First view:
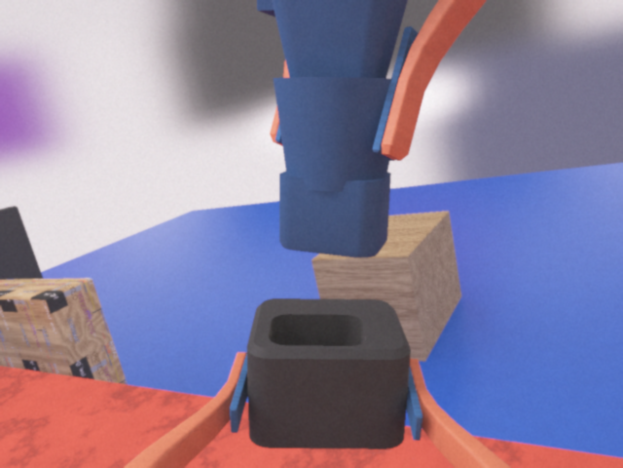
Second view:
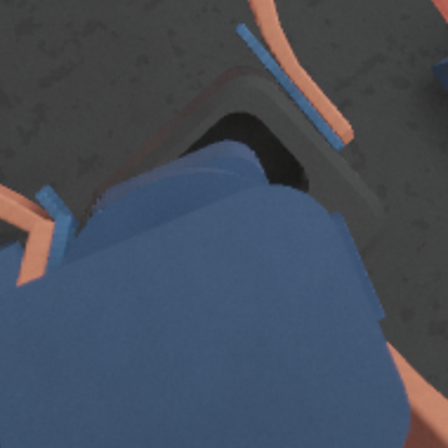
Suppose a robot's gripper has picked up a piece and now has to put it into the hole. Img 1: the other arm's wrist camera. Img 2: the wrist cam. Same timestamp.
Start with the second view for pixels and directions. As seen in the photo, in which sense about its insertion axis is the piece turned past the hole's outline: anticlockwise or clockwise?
clockwise
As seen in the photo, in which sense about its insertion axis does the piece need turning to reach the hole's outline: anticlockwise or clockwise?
anticlockwise
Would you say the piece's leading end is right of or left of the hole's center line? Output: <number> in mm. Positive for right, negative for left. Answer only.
-6.2
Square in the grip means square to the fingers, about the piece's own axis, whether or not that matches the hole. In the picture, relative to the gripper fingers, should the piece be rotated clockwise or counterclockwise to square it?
It should be rotated clockwise.
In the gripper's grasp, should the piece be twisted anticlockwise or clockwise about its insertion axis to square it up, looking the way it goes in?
Clockwise
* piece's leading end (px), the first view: [334, 244]
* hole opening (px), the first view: [317, 329]
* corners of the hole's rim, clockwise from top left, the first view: [272, 313], [360, 314], [368, 346], [267, 345]
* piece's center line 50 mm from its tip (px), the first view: [338, 60]
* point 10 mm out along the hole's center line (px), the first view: [317, 299]
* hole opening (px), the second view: [223, 196]
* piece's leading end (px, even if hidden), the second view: [189, 224]
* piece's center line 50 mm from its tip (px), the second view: [188, 303]
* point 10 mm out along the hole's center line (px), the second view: [224, 205]
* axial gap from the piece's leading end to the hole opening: 28.9 mm
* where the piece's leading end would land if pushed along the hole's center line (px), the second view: [189, 194]
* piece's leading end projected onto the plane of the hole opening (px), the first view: [331, 335]
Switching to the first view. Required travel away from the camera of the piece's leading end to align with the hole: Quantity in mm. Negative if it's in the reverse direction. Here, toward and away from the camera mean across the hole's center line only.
4.2
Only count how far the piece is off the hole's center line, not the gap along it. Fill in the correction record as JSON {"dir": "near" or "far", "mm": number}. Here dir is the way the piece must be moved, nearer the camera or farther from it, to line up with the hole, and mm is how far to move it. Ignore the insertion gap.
{"dir": "far", "mm": 4.2}
